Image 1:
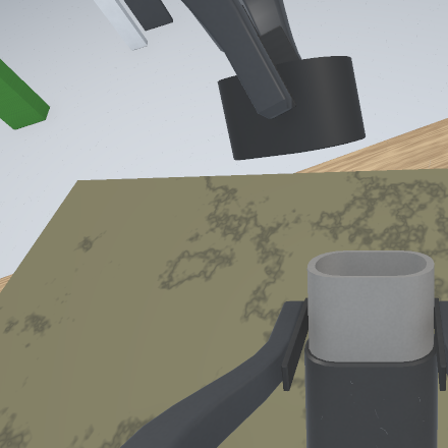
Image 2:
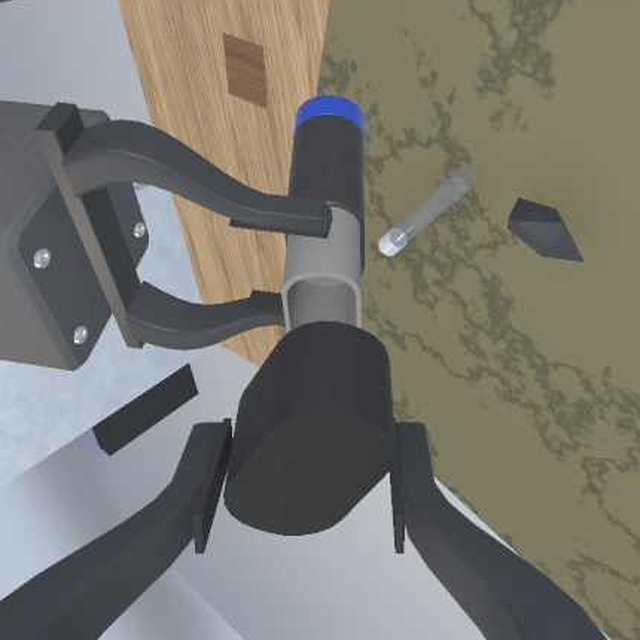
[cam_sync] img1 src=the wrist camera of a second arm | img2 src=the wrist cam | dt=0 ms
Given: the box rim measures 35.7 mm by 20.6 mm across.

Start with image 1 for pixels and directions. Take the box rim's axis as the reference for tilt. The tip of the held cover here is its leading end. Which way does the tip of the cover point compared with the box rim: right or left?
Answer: Right

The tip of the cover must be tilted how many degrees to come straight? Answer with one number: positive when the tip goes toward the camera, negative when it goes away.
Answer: -2°

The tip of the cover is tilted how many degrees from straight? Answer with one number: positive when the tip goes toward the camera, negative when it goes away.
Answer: +2°

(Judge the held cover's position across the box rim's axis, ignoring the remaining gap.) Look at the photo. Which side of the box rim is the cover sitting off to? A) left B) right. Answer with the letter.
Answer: A

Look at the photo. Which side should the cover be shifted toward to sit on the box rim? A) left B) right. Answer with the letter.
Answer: B

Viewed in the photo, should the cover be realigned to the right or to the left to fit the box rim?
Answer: Right
